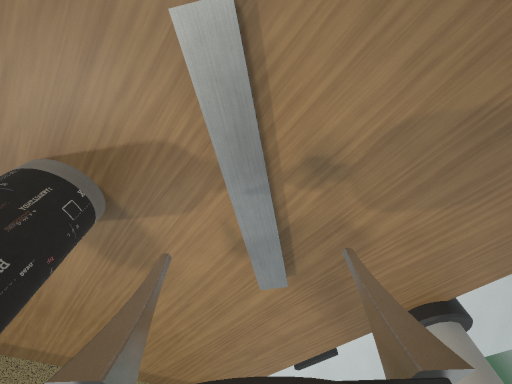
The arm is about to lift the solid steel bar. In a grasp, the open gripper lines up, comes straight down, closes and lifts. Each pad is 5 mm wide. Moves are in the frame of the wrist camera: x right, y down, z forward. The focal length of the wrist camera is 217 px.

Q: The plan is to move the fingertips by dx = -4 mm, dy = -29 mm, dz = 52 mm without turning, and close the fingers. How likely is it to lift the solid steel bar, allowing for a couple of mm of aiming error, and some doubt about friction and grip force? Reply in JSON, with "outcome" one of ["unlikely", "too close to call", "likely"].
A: {"outcome": "too close to call"}

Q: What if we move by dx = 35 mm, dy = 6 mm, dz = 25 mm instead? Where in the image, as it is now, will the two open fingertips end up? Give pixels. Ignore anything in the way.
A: (233, 254) and (378, 249)

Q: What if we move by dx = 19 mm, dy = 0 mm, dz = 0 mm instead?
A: (202, 255) and (375, 250)

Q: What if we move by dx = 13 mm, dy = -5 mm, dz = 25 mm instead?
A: (203, 237) and (347, 233)

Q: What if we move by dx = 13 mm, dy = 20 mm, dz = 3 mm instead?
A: (194, 287) and (363, 282)

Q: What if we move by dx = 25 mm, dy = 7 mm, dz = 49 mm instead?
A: (225, 247) and (350, 243)

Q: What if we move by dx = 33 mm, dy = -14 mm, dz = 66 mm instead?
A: (236, 218) and (350, 215)
